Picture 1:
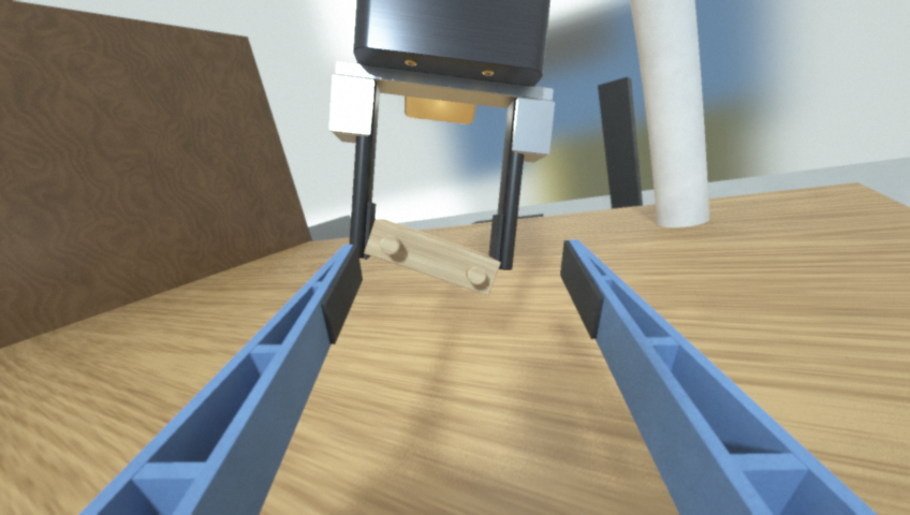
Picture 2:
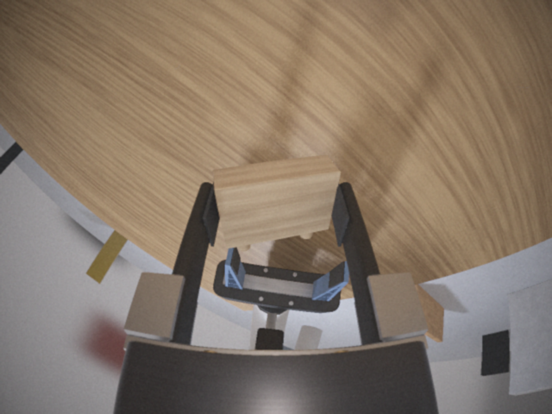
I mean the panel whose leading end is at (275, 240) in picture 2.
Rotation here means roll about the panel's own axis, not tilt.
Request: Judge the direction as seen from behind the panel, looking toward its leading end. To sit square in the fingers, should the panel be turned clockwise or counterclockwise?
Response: Clockwise

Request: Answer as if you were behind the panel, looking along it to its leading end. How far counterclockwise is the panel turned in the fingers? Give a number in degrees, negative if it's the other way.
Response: 14

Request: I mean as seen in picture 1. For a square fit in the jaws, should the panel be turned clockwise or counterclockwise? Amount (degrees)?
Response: Counterclockwise, 14°

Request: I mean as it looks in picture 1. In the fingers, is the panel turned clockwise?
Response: Yes
